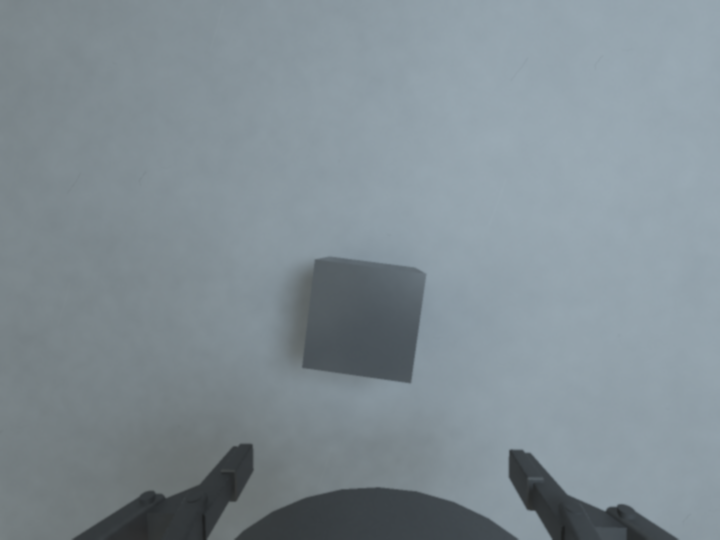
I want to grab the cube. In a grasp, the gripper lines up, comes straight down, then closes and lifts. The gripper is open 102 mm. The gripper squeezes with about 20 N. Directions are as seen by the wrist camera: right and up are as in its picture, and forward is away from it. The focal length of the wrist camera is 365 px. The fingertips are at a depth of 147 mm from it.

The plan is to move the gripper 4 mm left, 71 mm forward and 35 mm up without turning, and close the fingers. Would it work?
Yes

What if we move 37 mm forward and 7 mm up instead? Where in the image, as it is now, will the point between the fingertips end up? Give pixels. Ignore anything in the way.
(375, 408)

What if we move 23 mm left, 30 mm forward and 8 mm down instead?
(328, 444)

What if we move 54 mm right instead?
(513, 460)

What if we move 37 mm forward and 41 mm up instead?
(375, 340)

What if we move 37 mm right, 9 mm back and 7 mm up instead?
(479, 452)
